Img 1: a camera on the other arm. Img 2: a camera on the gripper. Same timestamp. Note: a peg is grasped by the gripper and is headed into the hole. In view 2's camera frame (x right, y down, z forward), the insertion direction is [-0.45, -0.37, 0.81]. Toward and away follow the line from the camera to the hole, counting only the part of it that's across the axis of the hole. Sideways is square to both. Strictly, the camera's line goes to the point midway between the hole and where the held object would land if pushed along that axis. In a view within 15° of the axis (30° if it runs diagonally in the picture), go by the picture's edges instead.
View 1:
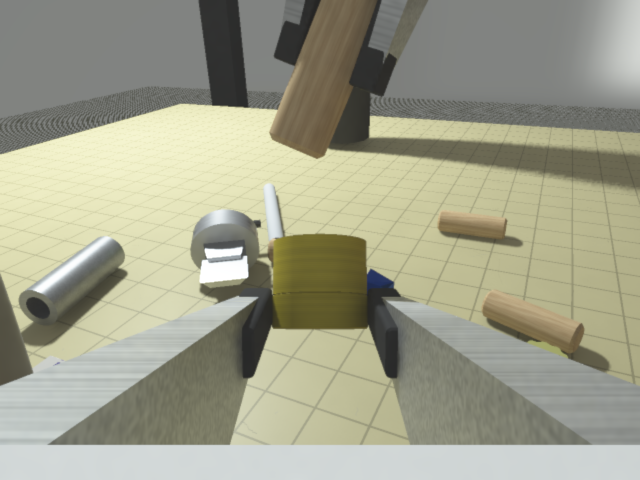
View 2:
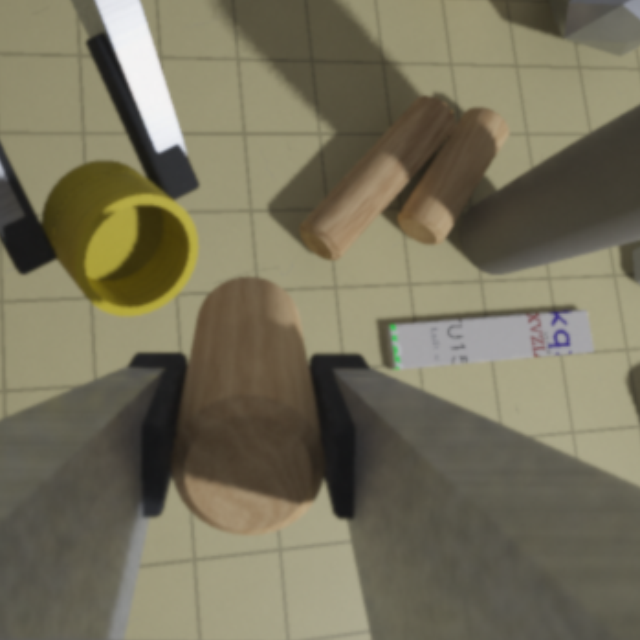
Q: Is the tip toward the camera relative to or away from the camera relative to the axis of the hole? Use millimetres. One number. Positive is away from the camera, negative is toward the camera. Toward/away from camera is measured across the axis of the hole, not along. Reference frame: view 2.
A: 7.5
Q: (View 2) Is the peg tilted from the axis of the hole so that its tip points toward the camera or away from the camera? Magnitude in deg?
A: Away, 26.5 deg
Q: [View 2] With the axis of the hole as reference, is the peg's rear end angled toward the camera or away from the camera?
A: Toward
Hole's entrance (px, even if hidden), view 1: (319, 242)
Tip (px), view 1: (294, 149)
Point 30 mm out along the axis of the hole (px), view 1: (319, 142)
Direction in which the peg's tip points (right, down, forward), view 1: [-0.39, 0.91, 0.15]
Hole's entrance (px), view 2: (139, 256)
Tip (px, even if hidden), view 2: (248, 323)
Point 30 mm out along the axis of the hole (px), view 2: (203, 322)
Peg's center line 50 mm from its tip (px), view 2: (248, 456)
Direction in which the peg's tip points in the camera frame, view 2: [0.02, -0.24, 0.97]
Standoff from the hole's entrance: 29.6 mm
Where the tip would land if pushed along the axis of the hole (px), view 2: (180, 260)
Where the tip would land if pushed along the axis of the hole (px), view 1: (293, 245)
